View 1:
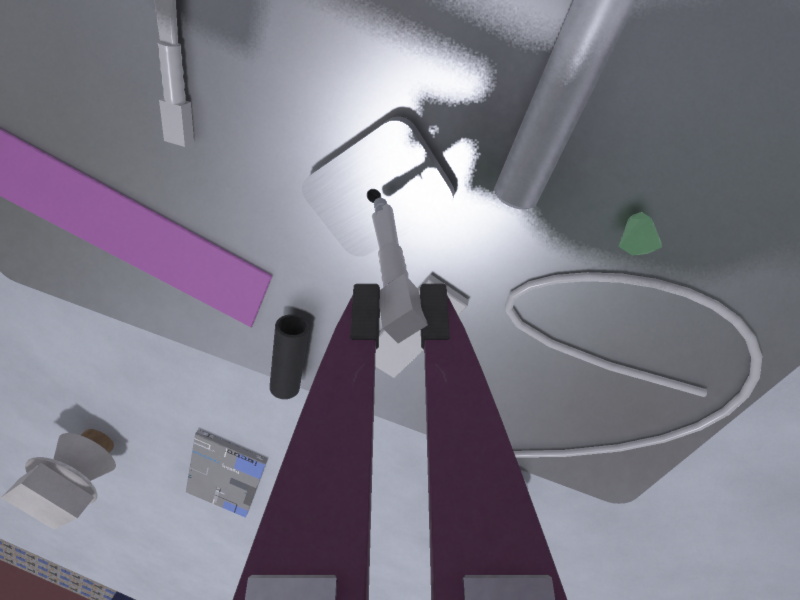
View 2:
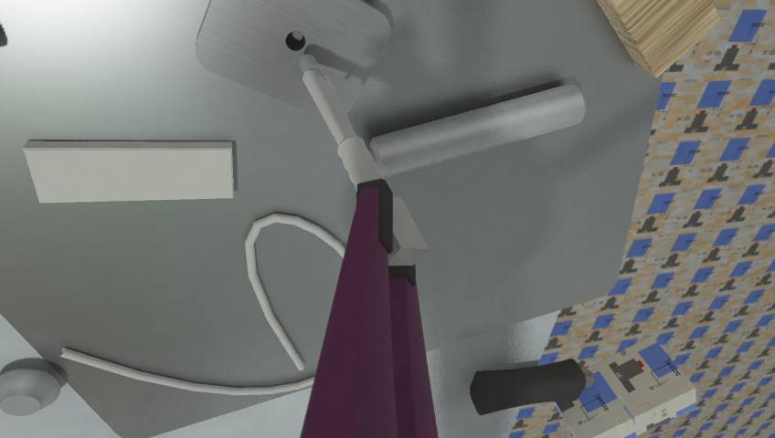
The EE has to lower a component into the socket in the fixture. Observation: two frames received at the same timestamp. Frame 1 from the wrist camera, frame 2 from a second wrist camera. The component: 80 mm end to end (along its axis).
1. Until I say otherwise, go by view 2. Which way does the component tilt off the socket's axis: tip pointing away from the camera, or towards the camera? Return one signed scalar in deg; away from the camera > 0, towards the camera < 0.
-18.8
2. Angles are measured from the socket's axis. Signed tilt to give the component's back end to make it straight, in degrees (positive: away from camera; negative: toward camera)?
-18.8°
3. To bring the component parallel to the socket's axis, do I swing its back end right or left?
Left
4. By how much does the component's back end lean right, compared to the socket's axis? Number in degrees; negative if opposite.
4.6
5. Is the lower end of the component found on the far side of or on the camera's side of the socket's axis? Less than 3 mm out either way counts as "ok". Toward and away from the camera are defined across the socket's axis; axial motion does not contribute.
Far side
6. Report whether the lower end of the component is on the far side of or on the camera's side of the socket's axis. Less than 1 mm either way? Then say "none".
Far side
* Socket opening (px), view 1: [374, 195]
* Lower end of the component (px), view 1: [380, 203]
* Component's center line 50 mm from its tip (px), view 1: [393, 267]
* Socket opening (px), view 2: [295, 41]
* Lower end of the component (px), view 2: [306, 61]
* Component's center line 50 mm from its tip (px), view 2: [362, 169]
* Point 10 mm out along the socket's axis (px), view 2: [299, 51]
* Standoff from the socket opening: 7.6 mm
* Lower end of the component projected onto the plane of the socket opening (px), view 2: [303, 53]
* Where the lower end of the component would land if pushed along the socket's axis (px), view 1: [385, 196]
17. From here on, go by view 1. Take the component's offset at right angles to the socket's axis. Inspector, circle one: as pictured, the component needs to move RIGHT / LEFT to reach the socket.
Left
